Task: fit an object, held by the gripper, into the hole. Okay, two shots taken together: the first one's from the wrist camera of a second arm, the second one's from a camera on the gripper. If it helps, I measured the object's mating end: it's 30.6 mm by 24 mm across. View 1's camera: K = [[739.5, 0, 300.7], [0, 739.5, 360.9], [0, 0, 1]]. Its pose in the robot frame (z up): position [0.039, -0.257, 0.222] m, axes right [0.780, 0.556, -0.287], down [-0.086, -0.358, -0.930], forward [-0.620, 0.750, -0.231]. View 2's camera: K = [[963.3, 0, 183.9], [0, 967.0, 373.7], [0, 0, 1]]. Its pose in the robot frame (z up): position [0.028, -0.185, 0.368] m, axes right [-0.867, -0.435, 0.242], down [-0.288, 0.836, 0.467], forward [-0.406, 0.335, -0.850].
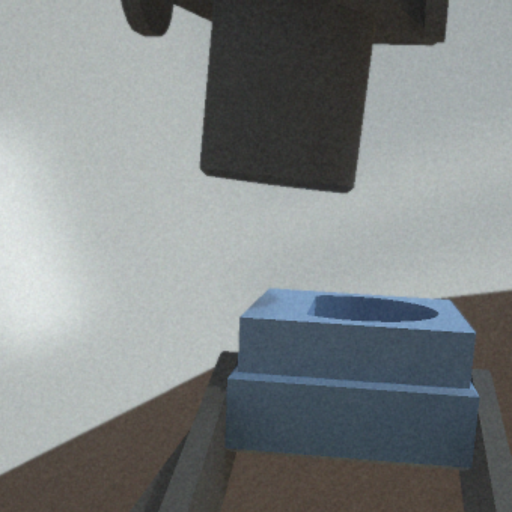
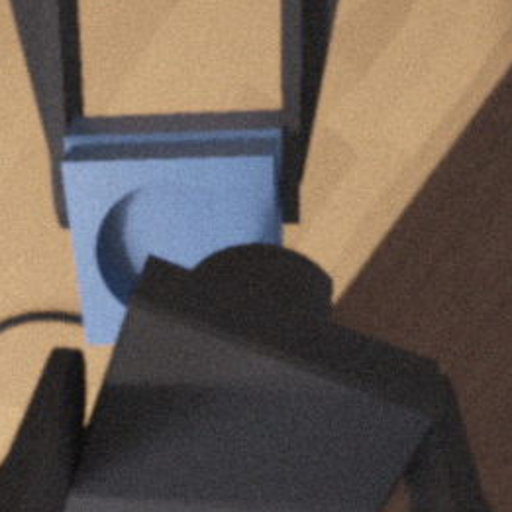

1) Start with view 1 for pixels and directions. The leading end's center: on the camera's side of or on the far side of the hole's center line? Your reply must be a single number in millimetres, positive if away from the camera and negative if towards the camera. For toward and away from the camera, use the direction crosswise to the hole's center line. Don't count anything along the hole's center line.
2.7
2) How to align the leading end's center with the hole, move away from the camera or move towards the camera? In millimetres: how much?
Towards, 2.7 mm
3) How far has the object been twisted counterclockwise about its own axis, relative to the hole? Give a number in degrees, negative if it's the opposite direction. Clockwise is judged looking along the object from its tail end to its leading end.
-22
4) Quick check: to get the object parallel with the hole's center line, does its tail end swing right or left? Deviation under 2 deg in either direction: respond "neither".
Left
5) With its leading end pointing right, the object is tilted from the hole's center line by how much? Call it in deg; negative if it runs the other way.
-4
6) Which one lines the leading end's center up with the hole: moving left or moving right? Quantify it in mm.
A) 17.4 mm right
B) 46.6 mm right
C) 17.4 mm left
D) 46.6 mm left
A
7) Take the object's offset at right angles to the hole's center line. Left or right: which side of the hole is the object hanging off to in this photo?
left
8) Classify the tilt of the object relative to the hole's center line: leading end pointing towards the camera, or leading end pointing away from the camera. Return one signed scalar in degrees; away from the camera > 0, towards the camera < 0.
-1
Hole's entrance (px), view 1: x=357, y=307
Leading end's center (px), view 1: x=274, y=184
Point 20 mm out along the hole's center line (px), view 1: x=365, y=202
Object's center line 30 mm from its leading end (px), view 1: x=292, y=16
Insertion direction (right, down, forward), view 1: [-0.05, 0.97, 0.23]
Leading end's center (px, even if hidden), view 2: x=259, y=318
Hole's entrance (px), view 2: x=173, y=256
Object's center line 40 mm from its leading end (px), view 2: x=234, y=460
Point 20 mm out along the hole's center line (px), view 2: x=161, y=305
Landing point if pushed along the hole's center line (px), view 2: x=262, y=262
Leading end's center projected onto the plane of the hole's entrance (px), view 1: x=268, y=300
